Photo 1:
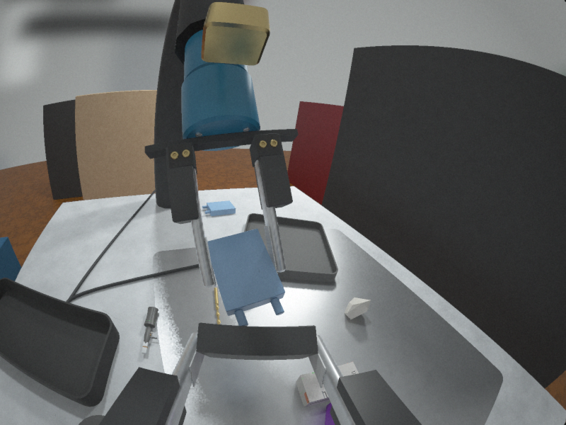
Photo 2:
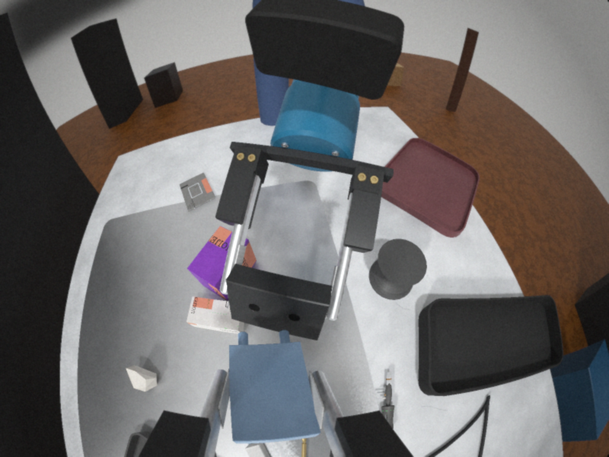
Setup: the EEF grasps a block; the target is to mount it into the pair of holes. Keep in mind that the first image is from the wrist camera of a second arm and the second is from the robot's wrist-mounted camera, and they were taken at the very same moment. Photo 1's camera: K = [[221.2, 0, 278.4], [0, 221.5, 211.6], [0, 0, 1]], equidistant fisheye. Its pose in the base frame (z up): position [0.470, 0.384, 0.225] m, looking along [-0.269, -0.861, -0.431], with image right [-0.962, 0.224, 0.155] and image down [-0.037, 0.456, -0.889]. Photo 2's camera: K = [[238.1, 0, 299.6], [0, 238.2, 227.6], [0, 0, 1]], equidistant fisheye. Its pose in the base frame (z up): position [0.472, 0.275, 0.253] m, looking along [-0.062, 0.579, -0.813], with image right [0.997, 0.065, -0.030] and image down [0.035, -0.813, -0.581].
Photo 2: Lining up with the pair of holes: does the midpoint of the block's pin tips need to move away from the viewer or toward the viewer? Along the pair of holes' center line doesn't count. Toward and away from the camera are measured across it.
Toward
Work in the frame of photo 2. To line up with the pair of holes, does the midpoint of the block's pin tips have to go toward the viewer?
Yes
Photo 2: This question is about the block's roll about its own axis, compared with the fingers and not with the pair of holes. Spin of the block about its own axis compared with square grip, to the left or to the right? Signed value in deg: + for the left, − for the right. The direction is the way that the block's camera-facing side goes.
0
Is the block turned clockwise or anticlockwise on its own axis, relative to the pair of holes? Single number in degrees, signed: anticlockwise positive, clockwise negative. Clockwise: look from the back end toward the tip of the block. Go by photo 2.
0
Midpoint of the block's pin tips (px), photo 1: (262, 320)
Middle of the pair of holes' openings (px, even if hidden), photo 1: (257, 332)
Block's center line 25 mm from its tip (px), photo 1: (249, 287)
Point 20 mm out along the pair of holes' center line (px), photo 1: (257, 301)
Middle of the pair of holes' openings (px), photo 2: (273, 313)
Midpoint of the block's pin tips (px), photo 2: (263, 333)
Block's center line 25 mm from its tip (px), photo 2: (267, 368)
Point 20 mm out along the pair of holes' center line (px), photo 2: (264, 339)
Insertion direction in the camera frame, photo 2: [0.19, -0.52, 0.83]
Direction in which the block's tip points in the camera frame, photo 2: [-0.17, -0.55, 0.82]
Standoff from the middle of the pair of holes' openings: 10.1 mm
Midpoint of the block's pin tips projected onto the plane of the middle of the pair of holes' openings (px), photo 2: (267, 320)
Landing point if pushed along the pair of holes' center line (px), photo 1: (262, 335)
